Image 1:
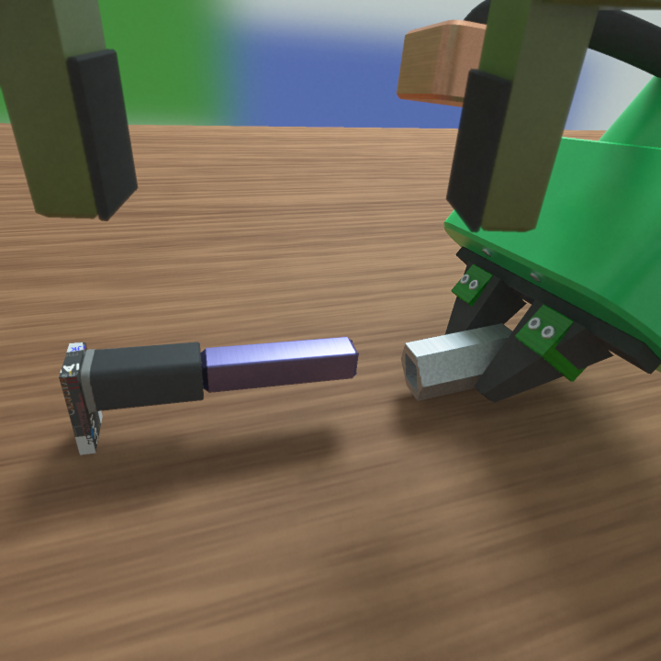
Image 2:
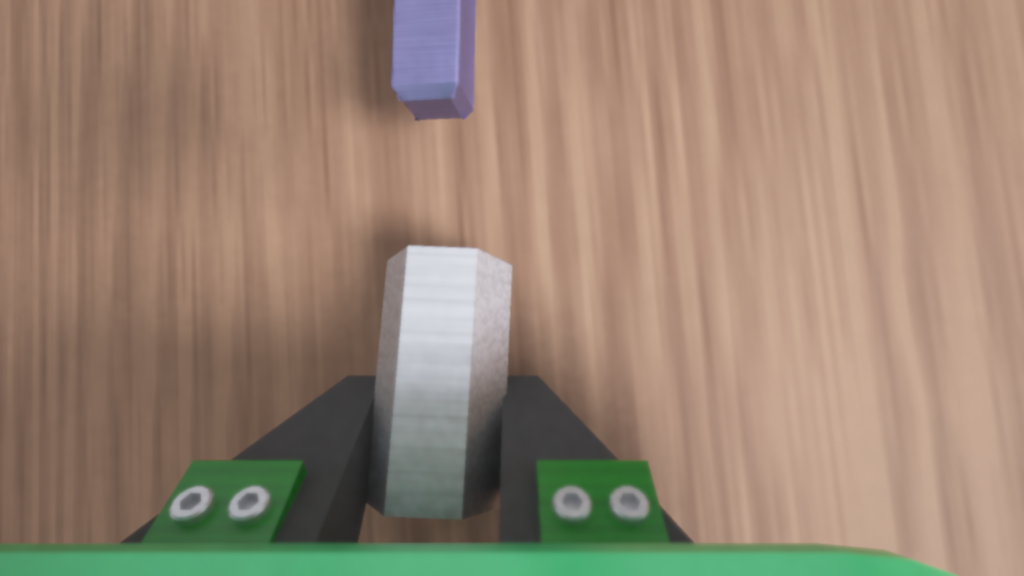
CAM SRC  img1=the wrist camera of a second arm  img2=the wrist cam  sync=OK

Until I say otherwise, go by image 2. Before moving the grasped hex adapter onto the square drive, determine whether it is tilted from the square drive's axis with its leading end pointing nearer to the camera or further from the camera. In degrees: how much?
8° further

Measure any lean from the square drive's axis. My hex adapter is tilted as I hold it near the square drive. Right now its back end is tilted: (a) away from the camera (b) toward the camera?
b

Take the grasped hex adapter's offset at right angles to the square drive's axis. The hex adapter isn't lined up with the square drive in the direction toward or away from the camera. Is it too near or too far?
Too far

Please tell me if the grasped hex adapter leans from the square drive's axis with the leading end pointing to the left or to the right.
Right

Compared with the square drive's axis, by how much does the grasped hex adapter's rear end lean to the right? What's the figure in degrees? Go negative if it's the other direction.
-3

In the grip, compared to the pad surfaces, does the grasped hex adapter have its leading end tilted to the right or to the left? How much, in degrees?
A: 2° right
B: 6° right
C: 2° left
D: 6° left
A

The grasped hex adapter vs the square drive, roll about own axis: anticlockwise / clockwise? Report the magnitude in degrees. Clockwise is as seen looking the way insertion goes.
8° clockwise

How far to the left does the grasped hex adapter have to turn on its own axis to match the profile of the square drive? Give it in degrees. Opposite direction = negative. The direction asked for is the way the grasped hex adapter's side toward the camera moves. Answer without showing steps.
+8
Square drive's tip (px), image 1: (354,357)
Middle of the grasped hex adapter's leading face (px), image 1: (411,372)
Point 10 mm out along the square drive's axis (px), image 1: (377,355)
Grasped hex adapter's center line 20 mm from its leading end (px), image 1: (453,362)
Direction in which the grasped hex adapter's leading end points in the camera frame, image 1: [-0.97, 0.19, -0.16]
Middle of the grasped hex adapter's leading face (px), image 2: (449,261)
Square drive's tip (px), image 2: (433,109)
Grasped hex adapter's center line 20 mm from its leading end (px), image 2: (442,360)
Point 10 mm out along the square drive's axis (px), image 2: (432,162)
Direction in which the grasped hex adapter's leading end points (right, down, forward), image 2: [0.04, -0.98, 0.21]
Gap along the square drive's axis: 27 mm
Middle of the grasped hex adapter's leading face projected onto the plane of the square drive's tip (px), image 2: (452,132)
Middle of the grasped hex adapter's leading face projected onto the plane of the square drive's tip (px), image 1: (351,378)
